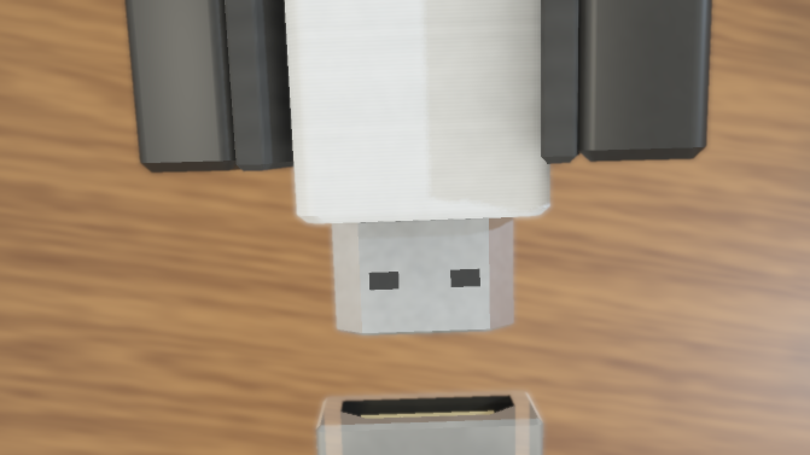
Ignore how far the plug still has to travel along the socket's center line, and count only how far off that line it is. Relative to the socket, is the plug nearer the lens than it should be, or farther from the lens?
Nearer
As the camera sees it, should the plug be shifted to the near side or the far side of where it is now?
the far side
